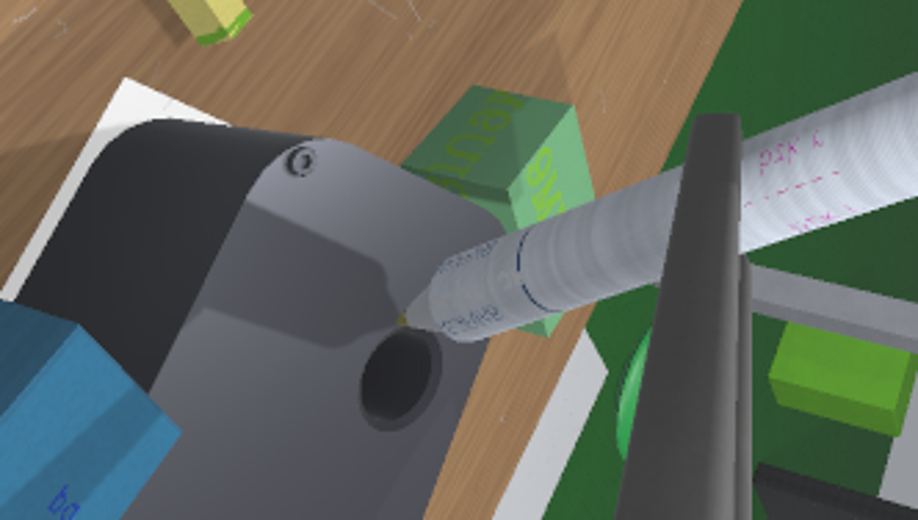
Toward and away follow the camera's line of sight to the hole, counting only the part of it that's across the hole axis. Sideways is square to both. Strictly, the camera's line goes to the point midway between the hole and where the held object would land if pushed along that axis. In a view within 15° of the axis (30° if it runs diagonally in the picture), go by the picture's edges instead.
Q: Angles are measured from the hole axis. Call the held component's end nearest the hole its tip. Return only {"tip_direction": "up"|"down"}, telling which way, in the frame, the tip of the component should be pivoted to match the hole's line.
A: {"tip_direction": "up"}
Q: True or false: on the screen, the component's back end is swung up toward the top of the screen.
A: True
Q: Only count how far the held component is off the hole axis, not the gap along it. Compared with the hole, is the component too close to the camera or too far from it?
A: Too close
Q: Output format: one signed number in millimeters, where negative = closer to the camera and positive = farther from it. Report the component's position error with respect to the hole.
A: -4.8
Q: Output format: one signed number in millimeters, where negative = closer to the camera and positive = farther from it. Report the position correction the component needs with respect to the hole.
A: 4.8
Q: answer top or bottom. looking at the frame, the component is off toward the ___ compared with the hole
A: top
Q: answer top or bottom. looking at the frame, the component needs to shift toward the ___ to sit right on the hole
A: bottom
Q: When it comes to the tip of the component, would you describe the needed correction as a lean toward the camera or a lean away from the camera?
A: Toward
